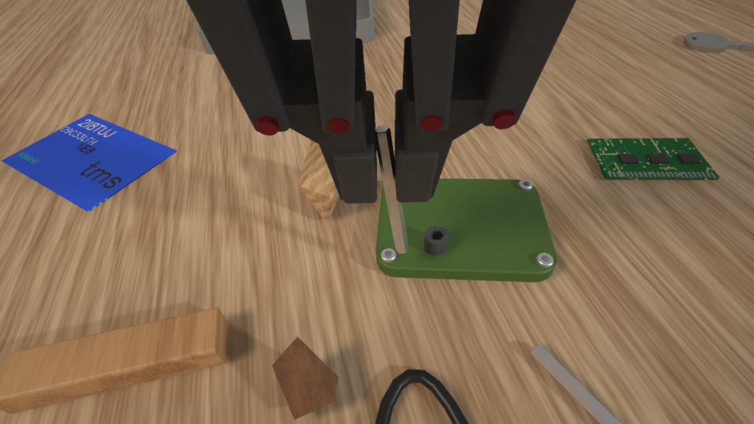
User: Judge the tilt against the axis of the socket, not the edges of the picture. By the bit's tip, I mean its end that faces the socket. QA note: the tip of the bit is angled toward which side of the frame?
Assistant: Right

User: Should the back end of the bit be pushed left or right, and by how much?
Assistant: Right, 6°

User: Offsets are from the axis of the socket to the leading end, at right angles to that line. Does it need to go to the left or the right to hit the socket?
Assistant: right

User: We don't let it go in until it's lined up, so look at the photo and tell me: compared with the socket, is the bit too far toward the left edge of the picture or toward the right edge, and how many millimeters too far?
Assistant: Toward the left edge, 12.7 mm

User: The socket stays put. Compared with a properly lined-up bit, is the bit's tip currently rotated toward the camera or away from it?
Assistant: The tip is rotated 4° toward the camera.

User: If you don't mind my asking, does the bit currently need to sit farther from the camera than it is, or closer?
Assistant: farther
